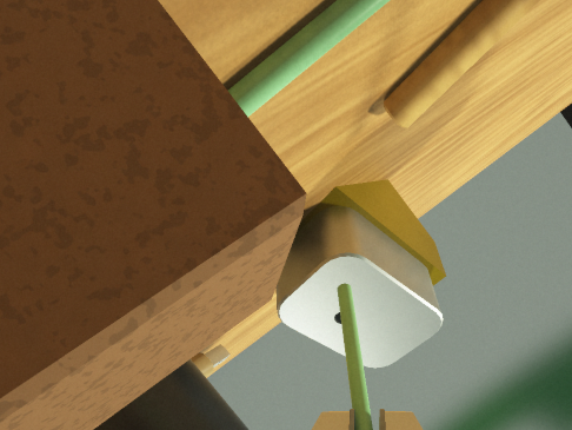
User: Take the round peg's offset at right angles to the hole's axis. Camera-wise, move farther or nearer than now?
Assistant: Farther
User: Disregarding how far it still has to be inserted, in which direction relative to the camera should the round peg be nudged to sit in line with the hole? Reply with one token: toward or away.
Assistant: away
